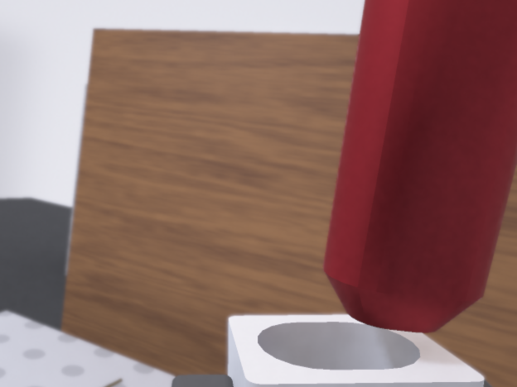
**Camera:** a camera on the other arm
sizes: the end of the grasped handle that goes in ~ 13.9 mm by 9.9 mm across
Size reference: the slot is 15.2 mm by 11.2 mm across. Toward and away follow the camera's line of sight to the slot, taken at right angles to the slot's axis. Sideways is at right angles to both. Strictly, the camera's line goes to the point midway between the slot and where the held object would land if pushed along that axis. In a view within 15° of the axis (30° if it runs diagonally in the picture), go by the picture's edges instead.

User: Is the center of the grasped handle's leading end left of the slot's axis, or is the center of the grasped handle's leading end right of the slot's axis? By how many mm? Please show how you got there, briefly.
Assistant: Leading end at (390, 317), slot at (335, 342)
Gap along the axis ≈ 2.6 mm
Pushed straight in, it lands at (388, 343)
Its miss has a component of 53.7 px right
Scale that way ≈ 11.14 px/mm
Offset = 53.7 / 11.14 = 4.8 mm
Answer: right, 4.8 mm
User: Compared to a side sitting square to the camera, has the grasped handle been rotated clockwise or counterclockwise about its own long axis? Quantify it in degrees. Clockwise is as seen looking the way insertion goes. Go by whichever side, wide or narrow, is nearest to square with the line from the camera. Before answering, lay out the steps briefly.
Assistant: Across its leading end, its midline runs from (346, 312) to (435, 322)
Square to the camera, that would run from (345, 306) to (439, 329)
So it's rolled about 23° counterclockwise
Answer: counterclockwise, 23°
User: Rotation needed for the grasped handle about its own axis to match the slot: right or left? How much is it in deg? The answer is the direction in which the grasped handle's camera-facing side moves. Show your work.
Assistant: Across its leading end, its midline runs from (346, 312) to (435, 322)
Matched to the slot, that would run from (348, 314) to (432, 320)
So it's rolled about 6° left
Answer: right, 6°
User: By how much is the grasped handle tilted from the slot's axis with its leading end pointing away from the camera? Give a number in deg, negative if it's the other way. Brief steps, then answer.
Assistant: If it were straight, the grasped handle would be seen about 71° from end-on
It's seen about 70° from end-on
Its rear end leans 71 - 70 = 1° toward the camera, so its leading end points away from the camera
Answer: +1
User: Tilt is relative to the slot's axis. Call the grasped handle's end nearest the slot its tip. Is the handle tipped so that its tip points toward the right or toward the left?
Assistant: Its tip points toward the left.
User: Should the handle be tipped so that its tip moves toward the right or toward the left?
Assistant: Its tip should move toward the right.
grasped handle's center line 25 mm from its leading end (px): (446, 40)
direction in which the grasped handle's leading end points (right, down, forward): [-0.08, 0.97, 0.23]
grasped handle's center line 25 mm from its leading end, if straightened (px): (411, 44)
